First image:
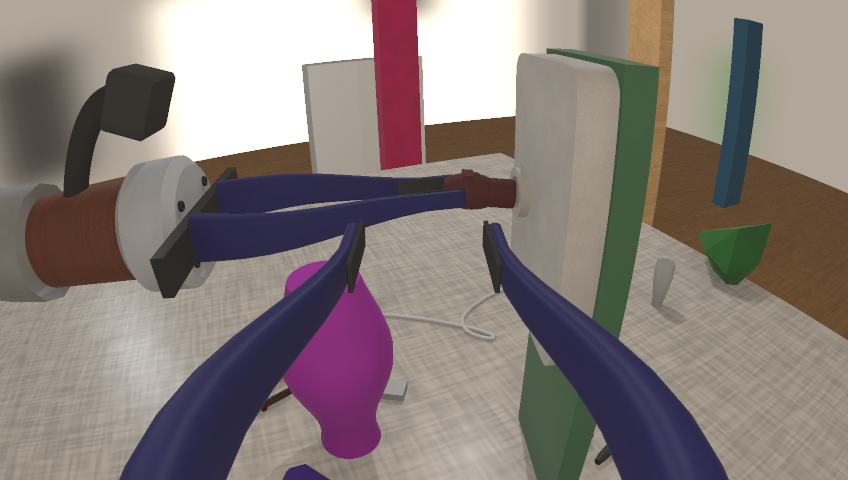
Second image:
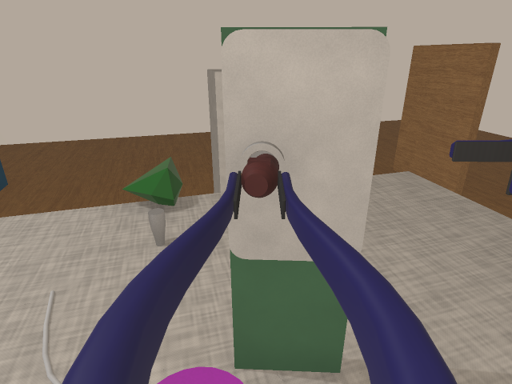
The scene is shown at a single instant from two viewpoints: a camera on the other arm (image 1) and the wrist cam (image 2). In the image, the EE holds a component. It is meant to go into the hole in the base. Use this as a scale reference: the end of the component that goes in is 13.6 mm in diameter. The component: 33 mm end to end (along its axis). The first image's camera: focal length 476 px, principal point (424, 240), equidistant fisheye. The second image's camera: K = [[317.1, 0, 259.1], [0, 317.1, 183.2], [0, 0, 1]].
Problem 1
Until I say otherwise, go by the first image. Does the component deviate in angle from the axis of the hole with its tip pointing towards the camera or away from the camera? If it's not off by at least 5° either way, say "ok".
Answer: ok
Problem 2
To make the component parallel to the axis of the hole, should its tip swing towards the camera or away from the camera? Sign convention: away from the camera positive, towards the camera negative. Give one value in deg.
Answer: +4
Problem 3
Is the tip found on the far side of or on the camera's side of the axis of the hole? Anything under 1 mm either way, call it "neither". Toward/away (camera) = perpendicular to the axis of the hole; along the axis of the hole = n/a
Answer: Camera's side
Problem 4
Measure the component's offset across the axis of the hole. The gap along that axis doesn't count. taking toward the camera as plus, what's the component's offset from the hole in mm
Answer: +2 mm
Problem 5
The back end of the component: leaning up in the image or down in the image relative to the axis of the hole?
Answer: Up
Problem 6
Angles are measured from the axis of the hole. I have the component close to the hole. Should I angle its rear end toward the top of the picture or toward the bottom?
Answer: Bottom
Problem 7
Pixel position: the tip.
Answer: (514, 194)
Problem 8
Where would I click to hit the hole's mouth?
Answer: (515, 192)
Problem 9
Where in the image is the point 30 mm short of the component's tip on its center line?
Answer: (449, 189)
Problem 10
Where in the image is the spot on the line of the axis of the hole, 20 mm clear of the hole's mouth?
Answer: (472, 194)
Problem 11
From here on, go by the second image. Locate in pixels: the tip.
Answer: (266, 166)
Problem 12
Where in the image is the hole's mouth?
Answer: (262, 165)
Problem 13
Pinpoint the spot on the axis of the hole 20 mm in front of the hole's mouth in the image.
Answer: (260, 179)
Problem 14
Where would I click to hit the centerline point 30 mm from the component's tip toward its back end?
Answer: (257, 183)
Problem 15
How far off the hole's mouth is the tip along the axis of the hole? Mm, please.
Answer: 1 mm
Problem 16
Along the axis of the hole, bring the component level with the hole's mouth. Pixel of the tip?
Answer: (266, 165)
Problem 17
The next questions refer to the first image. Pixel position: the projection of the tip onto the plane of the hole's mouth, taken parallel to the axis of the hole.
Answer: (516, 194)
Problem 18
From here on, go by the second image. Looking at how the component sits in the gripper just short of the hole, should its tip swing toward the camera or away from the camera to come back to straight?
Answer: Its tip should swing 4° toward the camera.
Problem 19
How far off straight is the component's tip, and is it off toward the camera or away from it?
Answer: 4°, away from the camera
